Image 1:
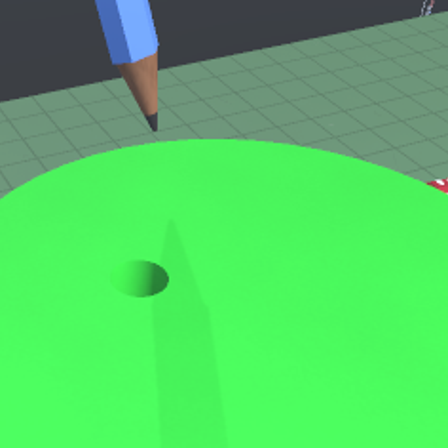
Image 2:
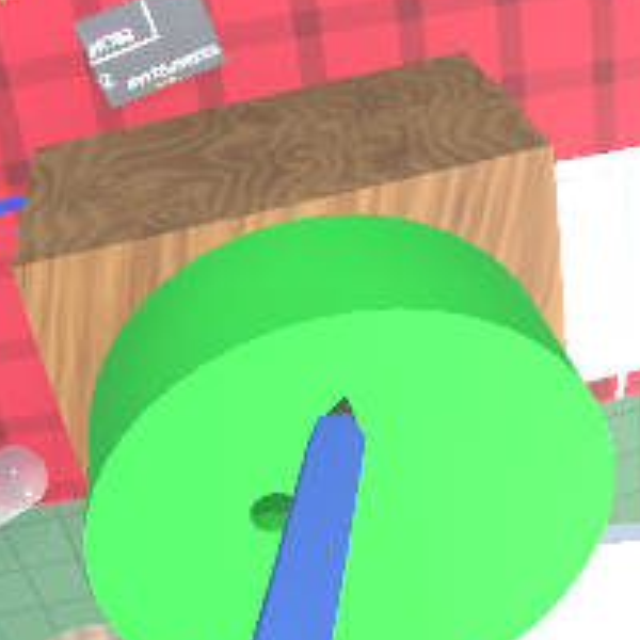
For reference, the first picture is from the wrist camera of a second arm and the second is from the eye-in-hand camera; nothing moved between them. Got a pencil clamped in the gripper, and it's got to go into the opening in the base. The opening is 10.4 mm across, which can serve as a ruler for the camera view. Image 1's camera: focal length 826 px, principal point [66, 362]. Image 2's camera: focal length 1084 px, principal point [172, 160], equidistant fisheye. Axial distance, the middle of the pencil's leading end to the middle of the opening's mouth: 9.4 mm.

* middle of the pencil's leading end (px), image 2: [345, 399]
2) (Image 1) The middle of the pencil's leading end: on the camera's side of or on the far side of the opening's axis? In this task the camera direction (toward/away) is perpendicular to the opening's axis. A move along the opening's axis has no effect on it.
far side
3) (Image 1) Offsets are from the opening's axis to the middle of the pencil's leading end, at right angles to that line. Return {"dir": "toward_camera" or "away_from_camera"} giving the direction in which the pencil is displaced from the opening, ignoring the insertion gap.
{"dir": "away_from_camera"}
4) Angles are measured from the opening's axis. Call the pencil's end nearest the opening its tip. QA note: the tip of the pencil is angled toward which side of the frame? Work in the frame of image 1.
Right
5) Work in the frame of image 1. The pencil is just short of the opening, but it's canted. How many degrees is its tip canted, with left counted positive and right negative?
-18°
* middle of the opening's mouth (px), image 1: [139, 278]
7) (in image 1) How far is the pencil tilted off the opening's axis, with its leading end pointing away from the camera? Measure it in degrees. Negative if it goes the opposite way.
-7
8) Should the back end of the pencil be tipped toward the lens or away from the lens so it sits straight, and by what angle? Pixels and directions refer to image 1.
Toward the lens, 7°
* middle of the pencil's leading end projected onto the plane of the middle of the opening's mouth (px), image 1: [152, 172]
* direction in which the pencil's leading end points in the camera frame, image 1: [0.30, 0.78, 0.55]
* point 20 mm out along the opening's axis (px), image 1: [145, 178]
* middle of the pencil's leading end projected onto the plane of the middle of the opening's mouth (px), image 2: [335, 369]
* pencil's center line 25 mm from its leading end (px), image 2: [330, 466]
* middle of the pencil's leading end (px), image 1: [155, 130]
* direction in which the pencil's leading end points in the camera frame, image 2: [0.23, -0.20, 0.95]
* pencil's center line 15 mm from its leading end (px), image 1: [135, 55]
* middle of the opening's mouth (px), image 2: [275, 512]
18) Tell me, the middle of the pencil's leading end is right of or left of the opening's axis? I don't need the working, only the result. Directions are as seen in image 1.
right
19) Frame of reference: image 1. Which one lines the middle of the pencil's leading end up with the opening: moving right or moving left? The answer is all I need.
left
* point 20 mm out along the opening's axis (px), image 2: [288, 584]
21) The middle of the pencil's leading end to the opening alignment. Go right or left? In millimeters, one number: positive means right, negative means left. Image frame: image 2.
-17
